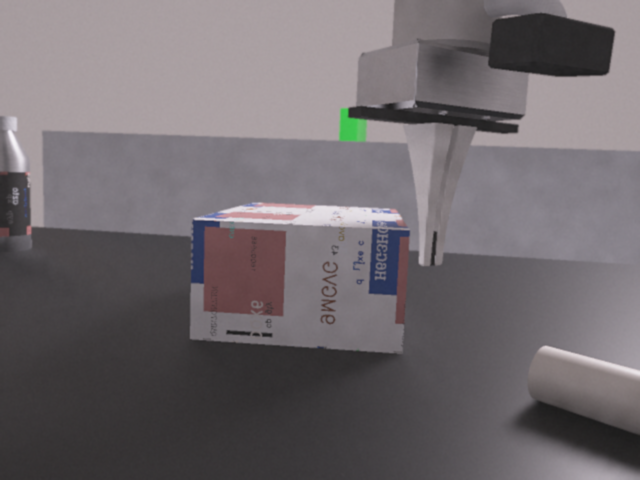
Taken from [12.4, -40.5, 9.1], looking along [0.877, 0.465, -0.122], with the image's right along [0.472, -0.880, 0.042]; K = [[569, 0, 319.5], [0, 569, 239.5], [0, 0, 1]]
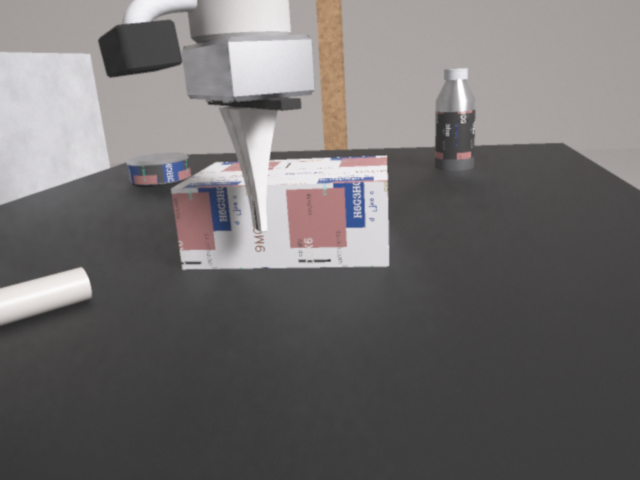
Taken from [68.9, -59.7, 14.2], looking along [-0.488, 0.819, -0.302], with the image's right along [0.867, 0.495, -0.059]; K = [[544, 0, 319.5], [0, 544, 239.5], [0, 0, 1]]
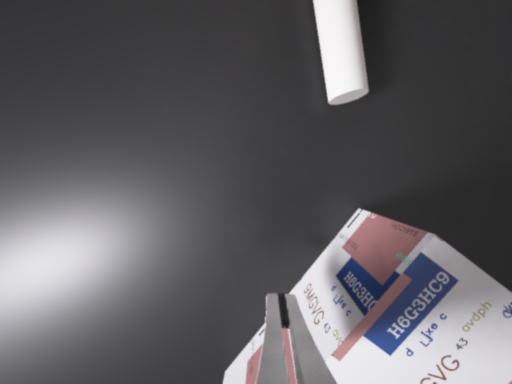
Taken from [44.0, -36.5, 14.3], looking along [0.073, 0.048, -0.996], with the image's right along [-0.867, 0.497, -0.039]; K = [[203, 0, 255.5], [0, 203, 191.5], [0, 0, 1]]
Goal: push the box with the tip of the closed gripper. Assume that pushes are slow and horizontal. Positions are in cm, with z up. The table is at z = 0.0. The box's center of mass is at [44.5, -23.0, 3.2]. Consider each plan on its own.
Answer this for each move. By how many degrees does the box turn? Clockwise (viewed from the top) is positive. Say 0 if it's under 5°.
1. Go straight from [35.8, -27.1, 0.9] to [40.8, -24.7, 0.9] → 0
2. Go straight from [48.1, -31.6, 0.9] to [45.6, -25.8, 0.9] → 0
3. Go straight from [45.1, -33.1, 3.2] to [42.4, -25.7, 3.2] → 20
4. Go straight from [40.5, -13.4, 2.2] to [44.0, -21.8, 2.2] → 0
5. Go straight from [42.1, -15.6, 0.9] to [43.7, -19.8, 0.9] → 0
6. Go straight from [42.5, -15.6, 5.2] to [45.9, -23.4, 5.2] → 22
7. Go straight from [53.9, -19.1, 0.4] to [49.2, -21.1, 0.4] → 0
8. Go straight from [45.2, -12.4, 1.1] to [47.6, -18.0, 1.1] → 16
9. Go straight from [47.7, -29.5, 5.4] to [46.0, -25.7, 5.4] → 0
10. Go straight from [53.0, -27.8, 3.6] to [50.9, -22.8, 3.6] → -19
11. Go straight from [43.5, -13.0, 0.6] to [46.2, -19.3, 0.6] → 17
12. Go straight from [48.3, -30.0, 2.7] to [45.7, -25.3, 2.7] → 0
